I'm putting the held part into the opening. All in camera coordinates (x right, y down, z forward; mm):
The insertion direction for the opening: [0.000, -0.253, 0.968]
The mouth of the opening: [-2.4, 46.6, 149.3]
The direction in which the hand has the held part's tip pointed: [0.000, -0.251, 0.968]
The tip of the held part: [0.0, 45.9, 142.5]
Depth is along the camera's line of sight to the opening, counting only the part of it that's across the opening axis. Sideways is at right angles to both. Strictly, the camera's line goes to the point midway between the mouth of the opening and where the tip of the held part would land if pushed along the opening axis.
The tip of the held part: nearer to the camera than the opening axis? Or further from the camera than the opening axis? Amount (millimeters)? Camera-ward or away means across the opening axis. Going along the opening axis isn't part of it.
Nearer, 2.5 mm
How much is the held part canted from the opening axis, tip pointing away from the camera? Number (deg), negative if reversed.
0
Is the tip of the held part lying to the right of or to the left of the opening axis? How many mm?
Right, 2.4 mm
